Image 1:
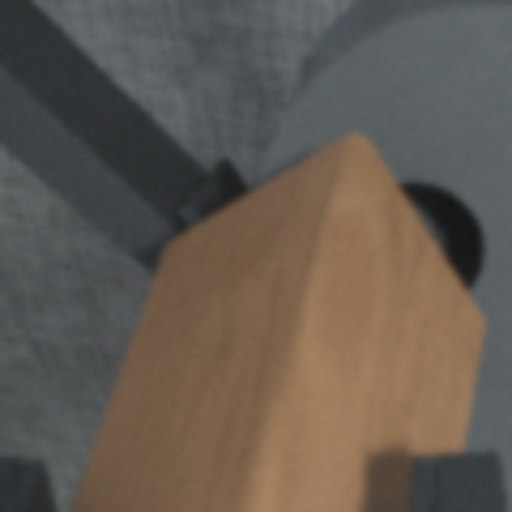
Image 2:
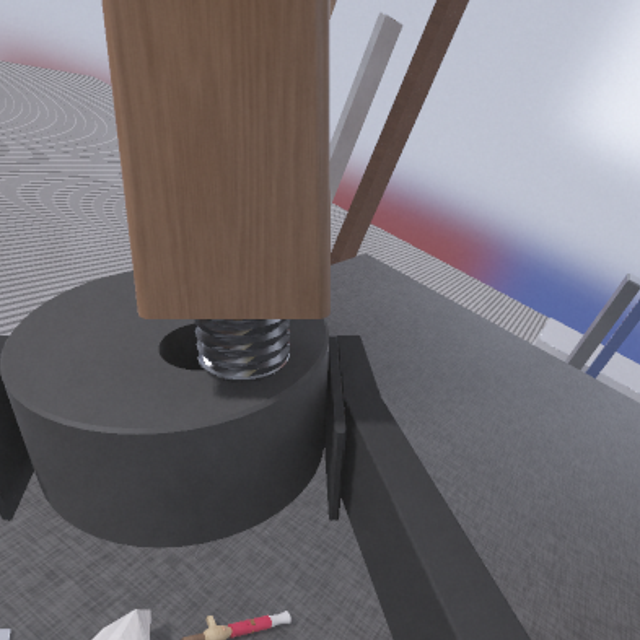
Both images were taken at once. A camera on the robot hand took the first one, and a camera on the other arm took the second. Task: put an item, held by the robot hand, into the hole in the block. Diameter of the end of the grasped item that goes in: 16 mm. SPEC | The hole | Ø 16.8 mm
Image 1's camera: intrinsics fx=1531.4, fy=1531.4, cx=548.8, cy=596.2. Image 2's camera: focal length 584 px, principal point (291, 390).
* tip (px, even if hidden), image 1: (339, 242)
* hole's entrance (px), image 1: (416, 249)
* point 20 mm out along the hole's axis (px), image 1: (406, 314)
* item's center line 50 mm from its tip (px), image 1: (288, 435)
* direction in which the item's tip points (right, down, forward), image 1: [-0.02, -0.55, 0.83]
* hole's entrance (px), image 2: (205, 344)
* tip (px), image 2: (244, 358)
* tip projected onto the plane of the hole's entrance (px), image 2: (244, 361)
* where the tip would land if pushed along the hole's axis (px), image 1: (340, 240)

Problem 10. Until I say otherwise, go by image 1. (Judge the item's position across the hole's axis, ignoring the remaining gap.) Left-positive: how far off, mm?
9.2 mm

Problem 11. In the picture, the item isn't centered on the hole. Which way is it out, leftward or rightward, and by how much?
Leftward, 9.2 mm
